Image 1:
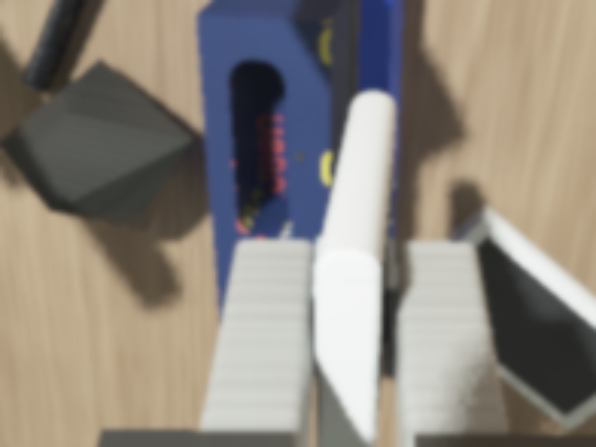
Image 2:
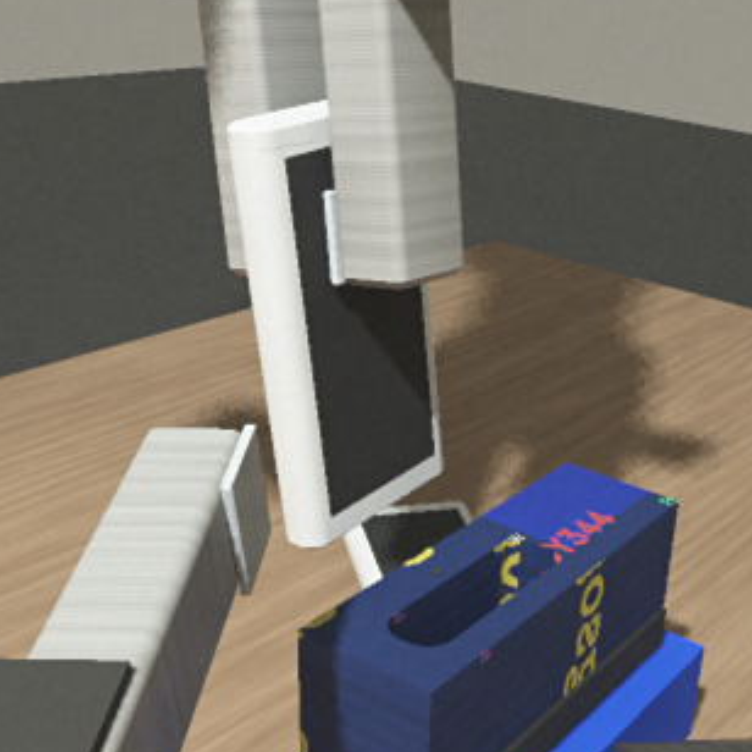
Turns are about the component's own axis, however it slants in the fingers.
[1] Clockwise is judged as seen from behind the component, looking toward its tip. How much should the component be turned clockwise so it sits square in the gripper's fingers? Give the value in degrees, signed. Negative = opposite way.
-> -1
